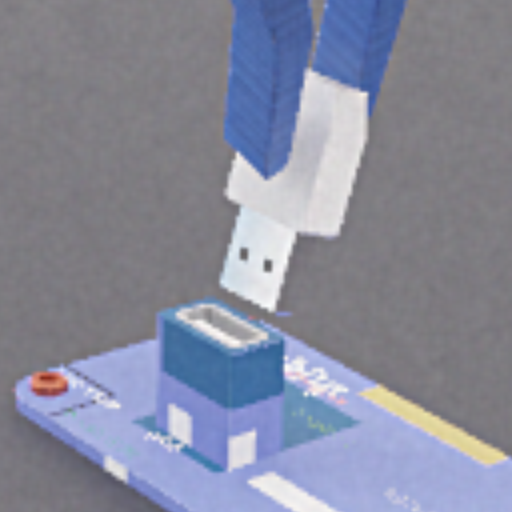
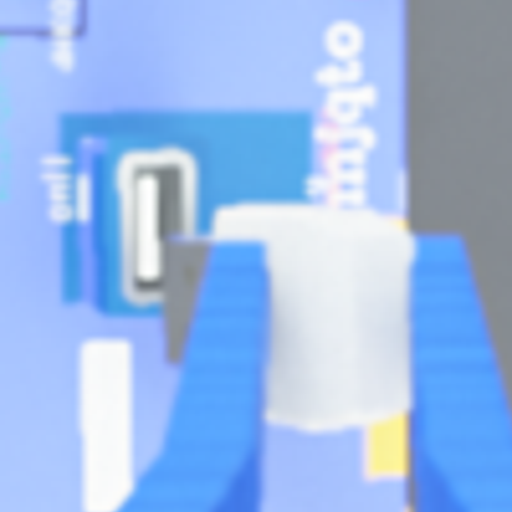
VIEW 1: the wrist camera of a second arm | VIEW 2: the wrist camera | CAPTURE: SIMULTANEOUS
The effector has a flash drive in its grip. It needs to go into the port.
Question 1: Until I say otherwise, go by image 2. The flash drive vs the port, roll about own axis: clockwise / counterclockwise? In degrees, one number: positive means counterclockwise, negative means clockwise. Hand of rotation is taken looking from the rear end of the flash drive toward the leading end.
0

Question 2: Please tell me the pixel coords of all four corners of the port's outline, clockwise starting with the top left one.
(131, 162), (183, 162), (185, 291), (133, 293)

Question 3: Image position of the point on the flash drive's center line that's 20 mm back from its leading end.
(299, 313)

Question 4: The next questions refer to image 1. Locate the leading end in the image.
(256, 299)

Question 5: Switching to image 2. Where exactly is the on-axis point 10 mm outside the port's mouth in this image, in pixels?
(178, 231)

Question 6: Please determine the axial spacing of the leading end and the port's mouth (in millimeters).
6.1

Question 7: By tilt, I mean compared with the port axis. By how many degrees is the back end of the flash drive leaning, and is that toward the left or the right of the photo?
18°, toward the right.

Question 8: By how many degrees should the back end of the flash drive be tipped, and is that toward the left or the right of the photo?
18°, toward the left.

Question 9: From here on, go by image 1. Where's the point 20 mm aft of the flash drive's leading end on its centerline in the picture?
(295, 161)

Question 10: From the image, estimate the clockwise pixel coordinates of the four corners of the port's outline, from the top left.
(180, 314), (208, 306), (262, 336), (234, 345)

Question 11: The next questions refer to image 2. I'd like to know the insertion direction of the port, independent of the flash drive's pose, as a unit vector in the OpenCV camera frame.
[-0.26, -0.04, 0.96]

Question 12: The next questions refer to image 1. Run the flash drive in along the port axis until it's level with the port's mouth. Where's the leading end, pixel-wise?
(255, 339)

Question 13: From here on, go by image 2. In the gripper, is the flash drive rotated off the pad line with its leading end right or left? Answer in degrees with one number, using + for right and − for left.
-35

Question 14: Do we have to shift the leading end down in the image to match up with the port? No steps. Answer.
no

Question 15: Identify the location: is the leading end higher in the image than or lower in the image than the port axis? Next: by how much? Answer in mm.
6.6 mm lower

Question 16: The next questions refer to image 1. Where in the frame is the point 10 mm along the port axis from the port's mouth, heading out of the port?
(223, 260)

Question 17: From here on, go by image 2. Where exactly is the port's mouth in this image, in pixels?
(158, 227)

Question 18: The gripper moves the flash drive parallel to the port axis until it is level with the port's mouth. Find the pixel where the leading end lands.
(169, 295)

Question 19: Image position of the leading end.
(181, 300)

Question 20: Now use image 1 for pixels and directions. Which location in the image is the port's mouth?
(221, 325)

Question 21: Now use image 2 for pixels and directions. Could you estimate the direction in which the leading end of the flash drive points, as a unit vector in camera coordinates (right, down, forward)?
[-0.55, -0.03, 0.84]

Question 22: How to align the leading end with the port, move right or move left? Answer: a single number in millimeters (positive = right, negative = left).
-1.0
